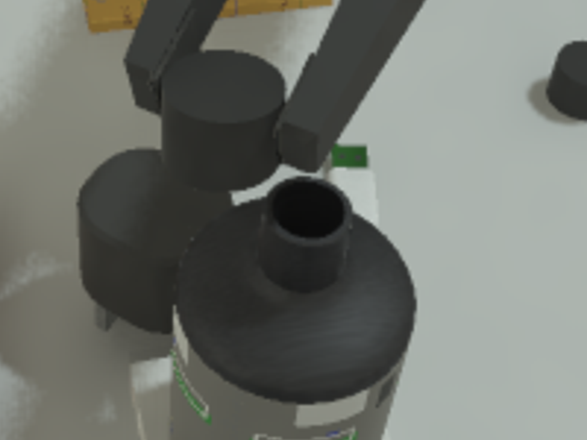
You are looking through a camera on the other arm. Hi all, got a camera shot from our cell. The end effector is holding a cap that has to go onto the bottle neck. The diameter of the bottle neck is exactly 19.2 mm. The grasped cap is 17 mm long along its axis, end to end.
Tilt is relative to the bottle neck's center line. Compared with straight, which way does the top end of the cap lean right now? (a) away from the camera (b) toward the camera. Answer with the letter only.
a
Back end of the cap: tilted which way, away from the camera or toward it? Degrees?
Away from the camera, 8.9°
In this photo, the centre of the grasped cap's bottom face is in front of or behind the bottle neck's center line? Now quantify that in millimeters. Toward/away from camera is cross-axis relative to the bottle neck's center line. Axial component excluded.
4.4 mm in front
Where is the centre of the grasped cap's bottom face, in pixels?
(220, 154)
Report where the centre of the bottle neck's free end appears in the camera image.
(308, 209)
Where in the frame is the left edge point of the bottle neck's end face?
(263, 203)
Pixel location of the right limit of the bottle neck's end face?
(353, 215)
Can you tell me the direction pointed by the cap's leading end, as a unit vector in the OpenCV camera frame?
[-0.01, 0.82, 0.57]
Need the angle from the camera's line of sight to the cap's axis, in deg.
51.0
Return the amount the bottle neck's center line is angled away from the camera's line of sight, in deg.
39.9
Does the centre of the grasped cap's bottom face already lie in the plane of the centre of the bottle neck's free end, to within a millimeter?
No
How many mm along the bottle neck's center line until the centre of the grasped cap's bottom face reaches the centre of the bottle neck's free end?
18.8 mm
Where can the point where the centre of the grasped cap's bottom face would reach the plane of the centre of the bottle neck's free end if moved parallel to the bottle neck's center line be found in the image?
(216, 213)
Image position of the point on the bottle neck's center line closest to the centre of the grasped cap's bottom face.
(317, 150)
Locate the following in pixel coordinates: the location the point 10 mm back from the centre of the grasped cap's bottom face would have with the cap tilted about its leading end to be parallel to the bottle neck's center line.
(223, 119)
